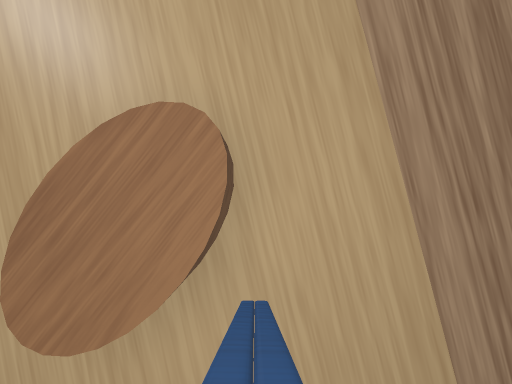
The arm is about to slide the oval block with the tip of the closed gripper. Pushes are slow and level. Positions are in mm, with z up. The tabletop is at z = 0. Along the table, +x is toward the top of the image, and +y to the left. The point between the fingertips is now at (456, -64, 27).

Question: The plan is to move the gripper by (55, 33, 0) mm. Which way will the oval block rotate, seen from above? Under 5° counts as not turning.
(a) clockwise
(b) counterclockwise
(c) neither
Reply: b

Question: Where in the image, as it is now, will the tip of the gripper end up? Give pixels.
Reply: (193, 205)

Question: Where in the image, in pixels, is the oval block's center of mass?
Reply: (133, 223)

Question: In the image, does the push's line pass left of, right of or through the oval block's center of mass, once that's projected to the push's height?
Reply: Right of it
